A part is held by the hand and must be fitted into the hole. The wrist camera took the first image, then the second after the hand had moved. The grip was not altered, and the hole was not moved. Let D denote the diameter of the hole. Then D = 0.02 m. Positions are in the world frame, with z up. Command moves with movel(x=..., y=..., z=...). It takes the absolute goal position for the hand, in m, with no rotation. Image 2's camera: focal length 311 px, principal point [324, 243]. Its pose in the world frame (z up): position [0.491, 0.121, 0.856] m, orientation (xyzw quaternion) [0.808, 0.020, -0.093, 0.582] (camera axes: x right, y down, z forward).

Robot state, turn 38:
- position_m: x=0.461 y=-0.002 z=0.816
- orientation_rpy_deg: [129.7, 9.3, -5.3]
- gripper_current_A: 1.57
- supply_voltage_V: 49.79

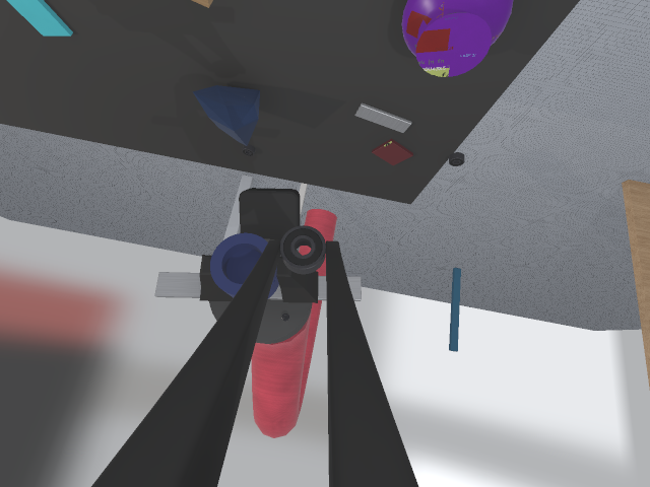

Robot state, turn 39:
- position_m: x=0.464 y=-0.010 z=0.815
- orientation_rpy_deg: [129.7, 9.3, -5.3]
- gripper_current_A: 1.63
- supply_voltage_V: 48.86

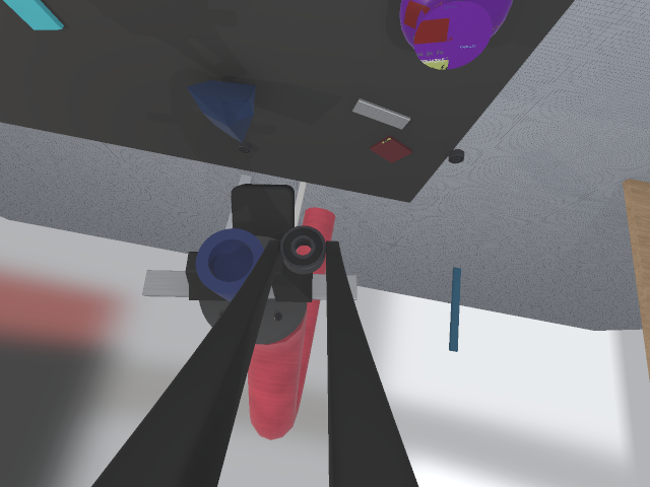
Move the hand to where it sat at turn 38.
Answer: movel(x=0.461, y=-0.002, z=0.816)
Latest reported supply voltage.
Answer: 48.86 V
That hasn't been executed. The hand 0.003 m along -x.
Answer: movel(x=0.461, y=-0.010, z=0.815)
